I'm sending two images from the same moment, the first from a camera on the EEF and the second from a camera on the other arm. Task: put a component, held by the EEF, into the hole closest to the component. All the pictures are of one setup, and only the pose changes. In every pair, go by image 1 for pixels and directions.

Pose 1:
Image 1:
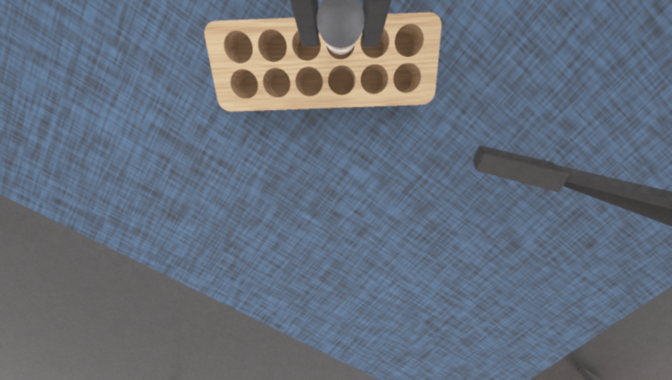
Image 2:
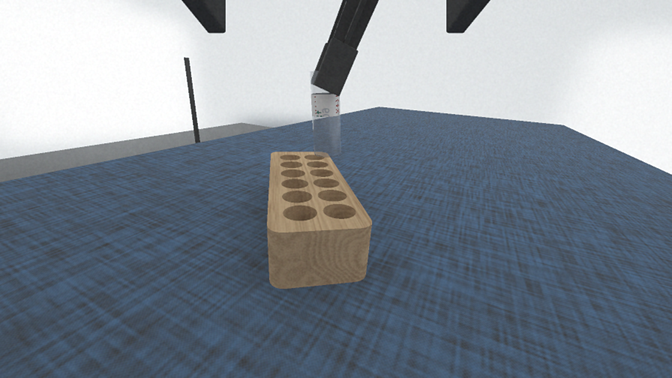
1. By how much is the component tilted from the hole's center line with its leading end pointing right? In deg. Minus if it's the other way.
+0.1
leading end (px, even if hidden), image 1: (340, 36)
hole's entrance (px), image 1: (340, 43)
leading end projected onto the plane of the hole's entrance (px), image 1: (340, 43)

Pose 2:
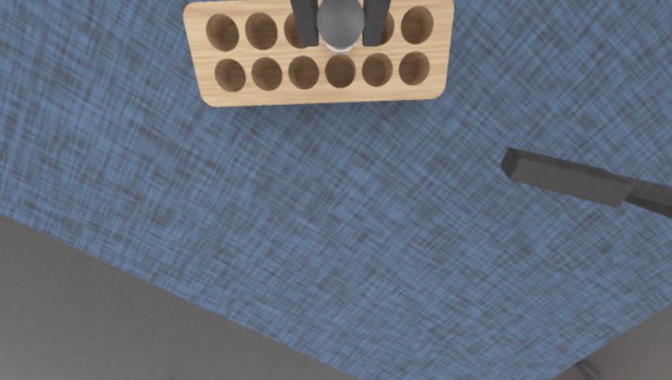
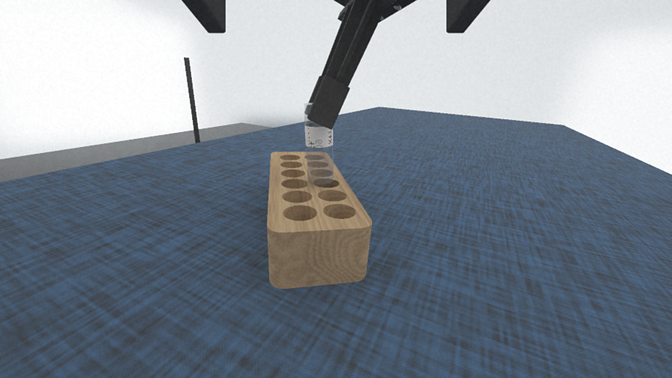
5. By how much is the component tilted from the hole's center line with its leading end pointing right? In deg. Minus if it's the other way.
+0.5
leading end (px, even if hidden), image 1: (340, 36)
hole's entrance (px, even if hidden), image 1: (339, 28)
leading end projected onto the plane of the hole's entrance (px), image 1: (340, 37)

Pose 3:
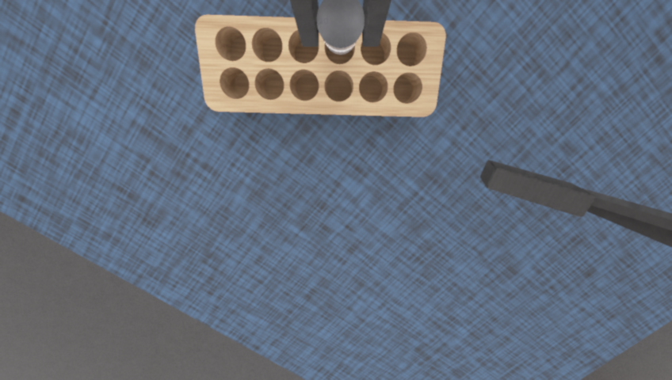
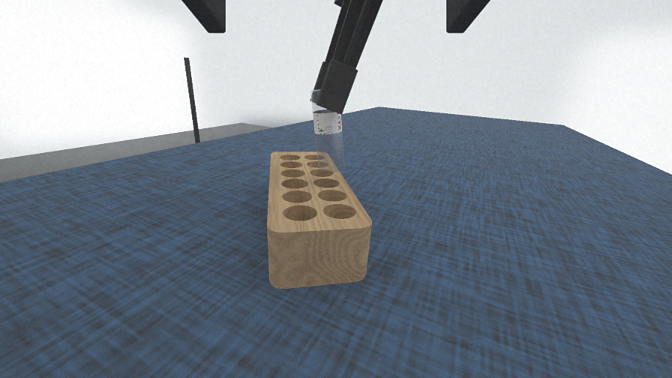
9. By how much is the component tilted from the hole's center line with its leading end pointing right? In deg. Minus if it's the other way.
+0.5
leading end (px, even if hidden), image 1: (340, 36)
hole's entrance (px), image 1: (339, 47)
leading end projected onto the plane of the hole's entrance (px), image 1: (340, 41)

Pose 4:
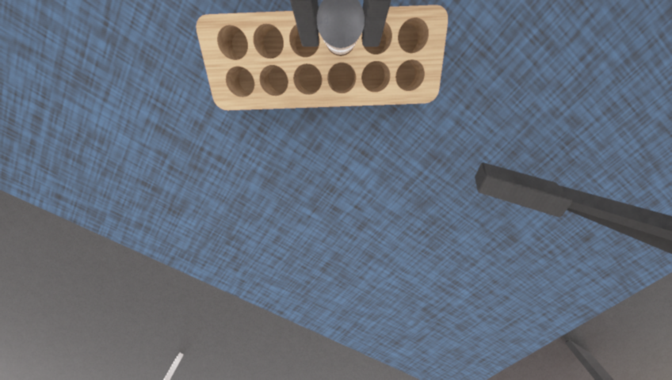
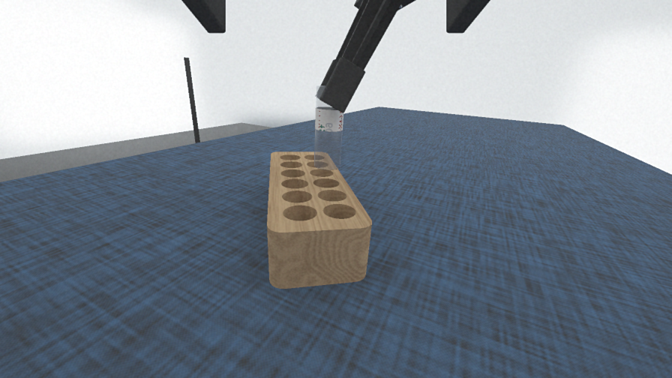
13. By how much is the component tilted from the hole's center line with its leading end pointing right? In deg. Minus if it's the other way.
0.0
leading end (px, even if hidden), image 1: (340, 36)
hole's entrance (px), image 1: (340, 38)
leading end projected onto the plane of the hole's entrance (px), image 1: (340, 38)

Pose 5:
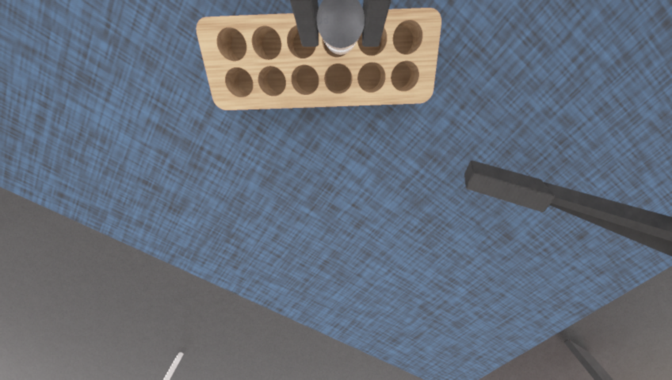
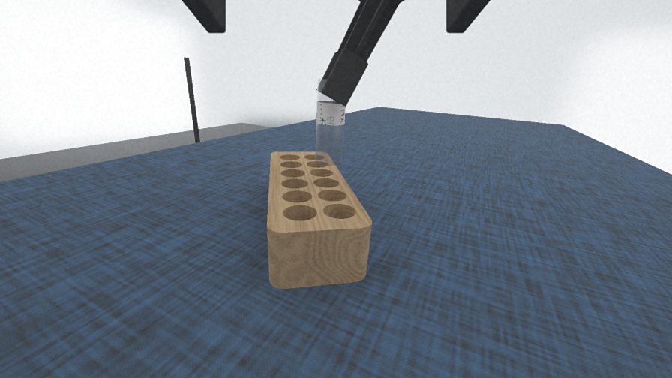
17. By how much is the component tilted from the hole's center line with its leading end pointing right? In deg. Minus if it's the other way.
0.0
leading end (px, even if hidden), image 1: (340, 36)
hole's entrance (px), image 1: (336, 40)
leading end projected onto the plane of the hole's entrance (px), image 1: (340, 39)
